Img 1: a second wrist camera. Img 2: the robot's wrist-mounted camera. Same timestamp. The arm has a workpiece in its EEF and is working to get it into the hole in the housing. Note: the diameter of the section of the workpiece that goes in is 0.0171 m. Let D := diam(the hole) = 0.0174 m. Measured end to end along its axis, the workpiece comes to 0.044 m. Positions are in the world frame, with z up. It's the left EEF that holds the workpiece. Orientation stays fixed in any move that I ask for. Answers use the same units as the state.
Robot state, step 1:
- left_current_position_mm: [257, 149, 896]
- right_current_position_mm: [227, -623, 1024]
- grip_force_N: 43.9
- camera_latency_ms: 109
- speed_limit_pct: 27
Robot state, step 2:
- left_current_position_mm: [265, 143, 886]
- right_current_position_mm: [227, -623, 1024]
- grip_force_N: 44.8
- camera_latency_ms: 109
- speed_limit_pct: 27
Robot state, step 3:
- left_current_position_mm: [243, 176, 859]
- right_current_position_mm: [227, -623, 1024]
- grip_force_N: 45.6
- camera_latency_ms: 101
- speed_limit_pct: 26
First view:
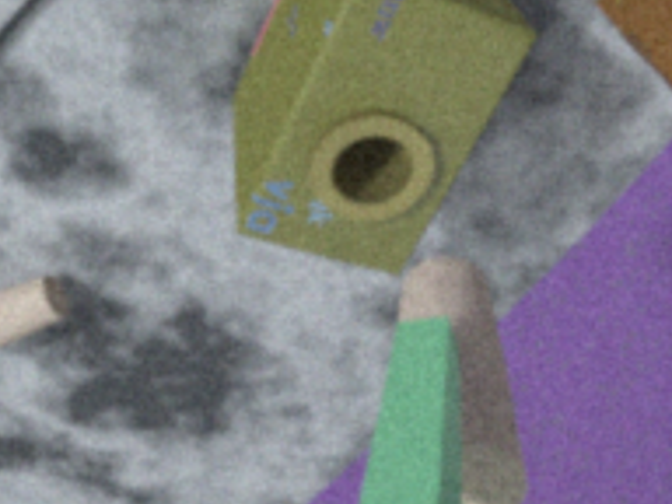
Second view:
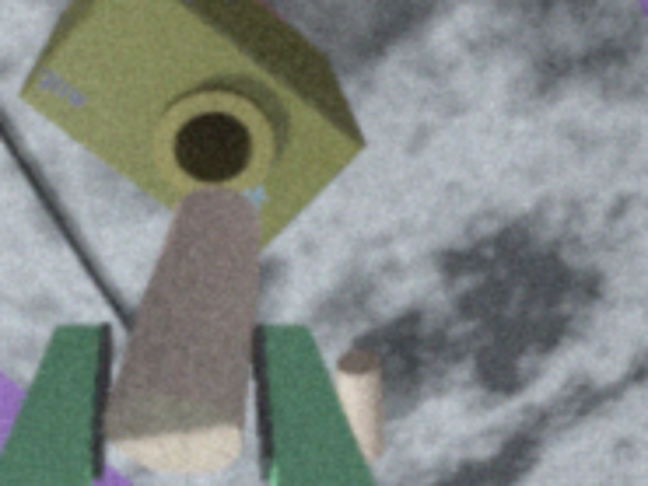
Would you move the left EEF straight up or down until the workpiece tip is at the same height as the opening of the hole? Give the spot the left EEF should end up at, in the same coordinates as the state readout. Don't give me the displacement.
[243, 176, 818]

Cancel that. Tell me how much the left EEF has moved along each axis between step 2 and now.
[-22, 33, -27]

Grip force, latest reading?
45.6 N

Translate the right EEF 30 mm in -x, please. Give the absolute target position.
[197, -623, 1024]
